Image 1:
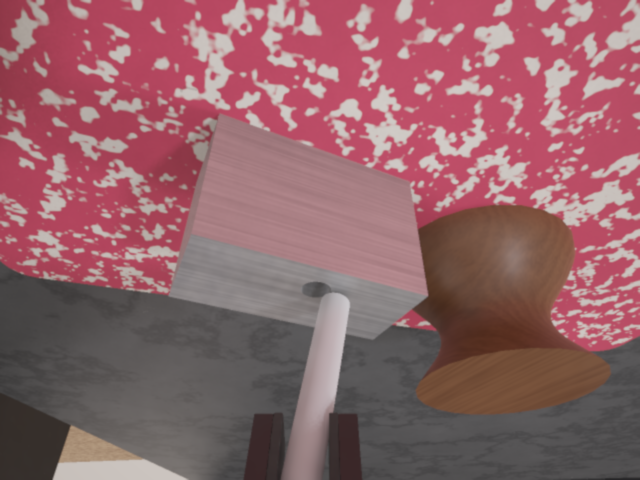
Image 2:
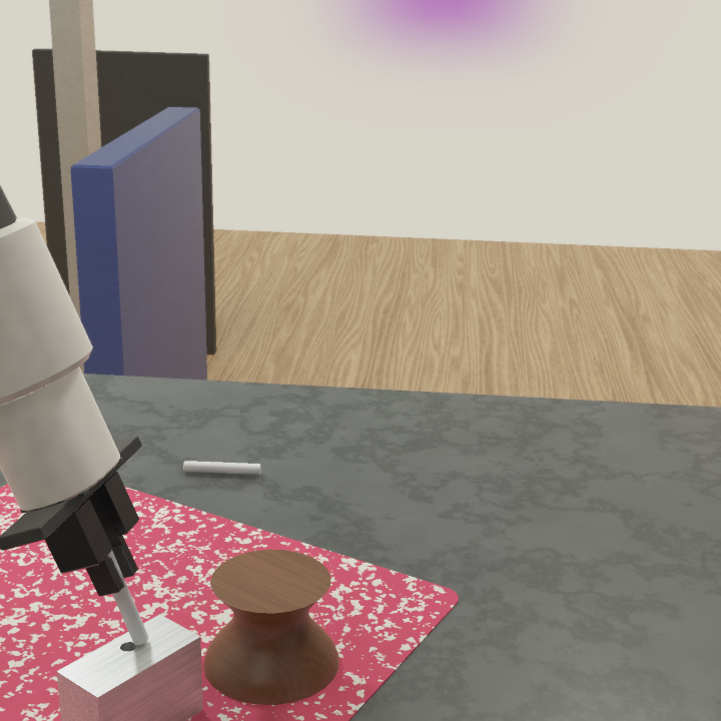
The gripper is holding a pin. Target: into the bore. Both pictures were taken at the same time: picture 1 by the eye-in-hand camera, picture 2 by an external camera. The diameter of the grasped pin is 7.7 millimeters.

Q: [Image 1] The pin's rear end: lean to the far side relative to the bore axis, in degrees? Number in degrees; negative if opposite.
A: -14
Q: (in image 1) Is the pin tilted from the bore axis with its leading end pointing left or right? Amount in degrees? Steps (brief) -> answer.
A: Leading end at [335, 301]
30 mm back along its center line: [316, 401]
If it were straight, that would be at [337, 417]
The difference has a component of 20.9 px left
At about 4.53 px/mm, that's 20.9 / 4.53 = 4.6 mm
Its rear end leans asin(4.6 / 30) = 9° that way, so its leading end points right
Final answer: right, 9°
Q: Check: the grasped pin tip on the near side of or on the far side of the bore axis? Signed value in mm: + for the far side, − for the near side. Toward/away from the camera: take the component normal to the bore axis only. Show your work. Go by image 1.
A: Image 1: leading end at [335, 301], bore at [315, 289]
Image 2: leading end at [141, 640], bore at [128, 646]
Let g be the gap along the axis, d the offset away from image 1's camera, and s the offset to the right in image 1
s ≈ 5.2 mm
In image 1 it looks 3.1 mm out along the axis: 0.85 g + 0.52 d - 0.01 s = 3.1
In image 2 it looks 6.2 mm across the axis (right is positive): 0.89 d + 0.45 s = 6.2
Solving: g = 1.1 mm, d = 4.3 mm
Final answer: 4.3
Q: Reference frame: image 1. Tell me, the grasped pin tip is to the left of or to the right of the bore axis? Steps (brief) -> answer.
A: Leading end at [335, 301], bore at [315, 289]
Gap along the axis ≈ 1.1 mm
Pushed straight in, it lands at [335, 298]
Its miss has a component of 19.5 px right
Scale that way ≈ 3.78 px/mm
Offset = 19.5 / 3.78 = 5.2 mm
Final answer: right
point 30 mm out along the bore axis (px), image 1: [314, 406]
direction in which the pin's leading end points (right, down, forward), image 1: [0.15, -0.62, 0.77]
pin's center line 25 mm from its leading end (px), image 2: [123, 599]
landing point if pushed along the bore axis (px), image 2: [141, 642]
